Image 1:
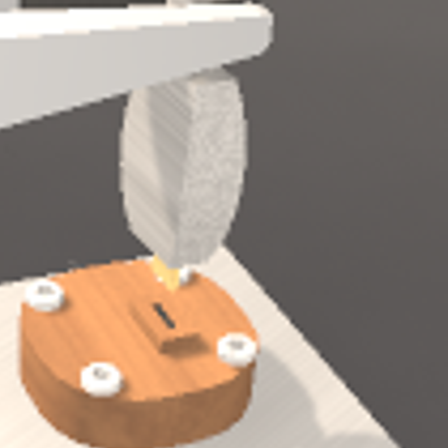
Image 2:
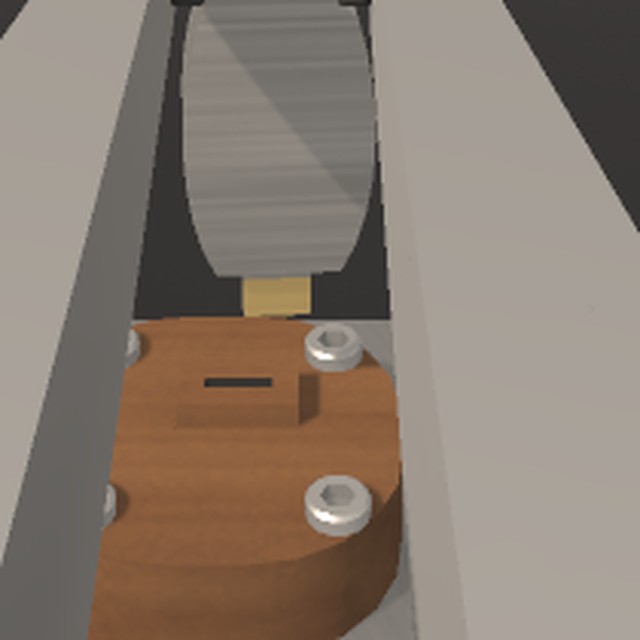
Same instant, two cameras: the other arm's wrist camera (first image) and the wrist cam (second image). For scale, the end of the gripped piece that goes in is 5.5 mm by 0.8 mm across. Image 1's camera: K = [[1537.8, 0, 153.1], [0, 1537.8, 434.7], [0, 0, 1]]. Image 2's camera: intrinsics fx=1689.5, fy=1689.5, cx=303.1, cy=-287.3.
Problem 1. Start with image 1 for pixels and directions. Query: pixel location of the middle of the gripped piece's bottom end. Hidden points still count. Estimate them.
(164, 280)

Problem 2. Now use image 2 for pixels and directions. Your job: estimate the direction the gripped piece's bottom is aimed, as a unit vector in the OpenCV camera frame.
[0.00, 0.98, 0.22]

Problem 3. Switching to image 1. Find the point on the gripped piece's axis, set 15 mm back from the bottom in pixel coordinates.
(178, 177)

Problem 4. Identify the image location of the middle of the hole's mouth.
(163, 315)

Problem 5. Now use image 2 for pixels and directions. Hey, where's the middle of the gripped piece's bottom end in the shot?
(276, 312)

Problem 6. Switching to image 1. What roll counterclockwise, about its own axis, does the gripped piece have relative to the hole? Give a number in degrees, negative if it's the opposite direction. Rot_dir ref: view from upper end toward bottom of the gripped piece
5

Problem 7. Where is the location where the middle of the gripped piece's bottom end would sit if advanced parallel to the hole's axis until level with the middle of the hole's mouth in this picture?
(159, 332)

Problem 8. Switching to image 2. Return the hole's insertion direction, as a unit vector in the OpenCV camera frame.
[0.00, 0.96, 0.26]

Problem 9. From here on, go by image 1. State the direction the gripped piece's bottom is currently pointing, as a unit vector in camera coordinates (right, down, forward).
[-0.11, 0.78, 0.62]

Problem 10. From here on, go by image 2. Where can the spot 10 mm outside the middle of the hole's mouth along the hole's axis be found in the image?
(237, 279)

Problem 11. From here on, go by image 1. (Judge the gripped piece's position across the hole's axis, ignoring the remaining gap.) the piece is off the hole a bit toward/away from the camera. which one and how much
toward, 4.0 mm

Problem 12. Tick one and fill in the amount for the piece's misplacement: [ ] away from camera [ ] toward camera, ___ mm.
Toward camera, 4.0 mm

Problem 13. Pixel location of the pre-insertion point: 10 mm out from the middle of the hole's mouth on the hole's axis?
(169, 252)

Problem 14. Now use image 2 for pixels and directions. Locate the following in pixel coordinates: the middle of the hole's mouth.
(238, 382)

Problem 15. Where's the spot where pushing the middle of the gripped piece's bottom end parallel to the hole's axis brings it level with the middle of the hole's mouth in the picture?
(277, 399)

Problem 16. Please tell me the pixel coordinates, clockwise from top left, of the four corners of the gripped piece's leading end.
(243, 311), (310, 308), (310, 314), (243, 317)

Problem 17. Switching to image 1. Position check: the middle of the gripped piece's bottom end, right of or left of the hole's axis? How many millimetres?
0.4 mm left

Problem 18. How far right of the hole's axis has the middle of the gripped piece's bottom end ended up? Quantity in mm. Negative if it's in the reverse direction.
-0.4

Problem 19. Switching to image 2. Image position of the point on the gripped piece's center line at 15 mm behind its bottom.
(276, 144)

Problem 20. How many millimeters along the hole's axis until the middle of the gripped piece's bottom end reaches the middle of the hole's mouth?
8.3 mm
